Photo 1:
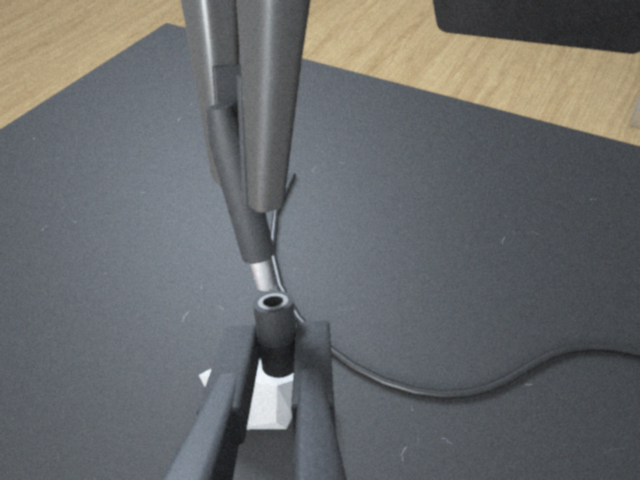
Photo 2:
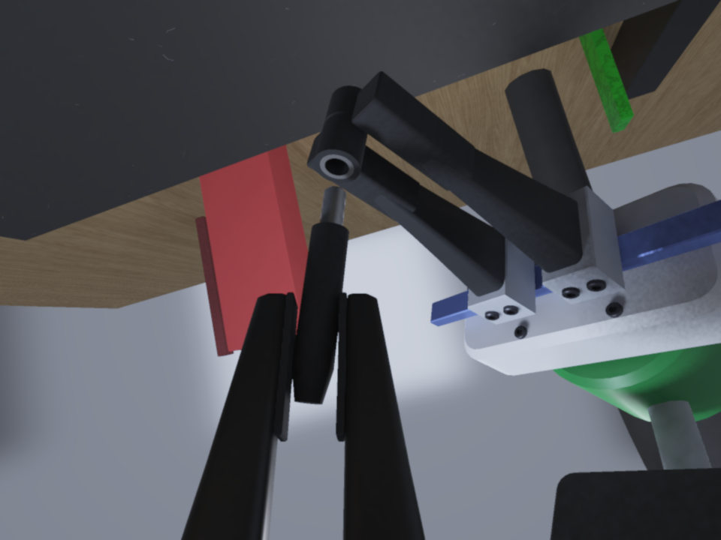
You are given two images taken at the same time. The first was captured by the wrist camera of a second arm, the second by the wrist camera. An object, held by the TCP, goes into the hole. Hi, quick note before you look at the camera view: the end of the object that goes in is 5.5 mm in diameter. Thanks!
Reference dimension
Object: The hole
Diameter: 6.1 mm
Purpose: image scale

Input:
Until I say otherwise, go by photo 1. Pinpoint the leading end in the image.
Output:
[266, 286]
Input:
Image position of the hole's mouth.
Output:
[273, 301]
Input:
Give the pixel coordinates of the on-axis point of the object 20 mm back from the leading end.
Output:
[250, 224]
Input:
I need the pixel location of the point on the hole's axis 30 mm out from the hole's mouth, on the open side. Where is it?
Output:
[261, 202]
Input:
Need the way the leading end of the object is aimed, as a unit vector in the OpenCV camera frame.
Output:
[0.14, 0.84, 0.52]
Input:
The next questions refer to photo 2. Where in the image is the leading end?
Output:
[335, 190]
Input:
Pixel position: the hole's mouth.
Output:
[336, 167]
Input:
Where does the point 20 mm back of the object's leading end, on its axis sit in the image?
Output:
[325, 266]
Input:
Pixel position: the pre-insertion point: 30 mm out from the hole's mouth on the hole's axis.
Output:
[312, 271]
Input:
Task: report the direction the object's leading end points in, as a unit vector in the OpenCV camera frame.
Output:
[0.09, -0.93, 0.35]
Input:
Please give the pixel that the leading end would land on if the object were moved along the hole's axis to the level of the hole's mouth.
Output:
[339, 172]
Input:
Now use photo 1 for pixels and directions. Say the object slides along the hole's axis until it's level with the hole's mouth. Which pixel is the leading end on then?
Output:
[269, 304]
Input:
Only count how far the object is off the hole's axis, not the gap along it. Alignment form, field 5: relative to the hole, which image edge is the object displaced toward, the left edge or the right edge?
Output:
Left edge
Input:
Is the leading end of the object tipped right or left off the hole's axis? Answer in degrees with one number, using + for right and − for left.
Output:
+6
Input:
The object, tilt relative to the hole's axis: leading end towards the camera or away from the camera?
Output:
away
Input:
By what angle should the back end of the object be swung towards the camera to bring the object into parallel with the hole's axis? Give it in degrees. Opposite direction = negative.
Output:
-7
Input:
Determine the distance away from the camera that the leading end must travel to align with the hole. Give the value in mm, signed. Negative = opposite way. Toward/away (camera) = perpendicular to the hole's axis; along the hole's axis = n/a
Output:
+1.4
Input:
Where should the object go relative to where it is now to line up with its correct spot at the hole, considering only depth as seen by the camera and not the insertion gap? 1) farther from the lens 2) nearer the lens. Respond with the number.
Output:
1
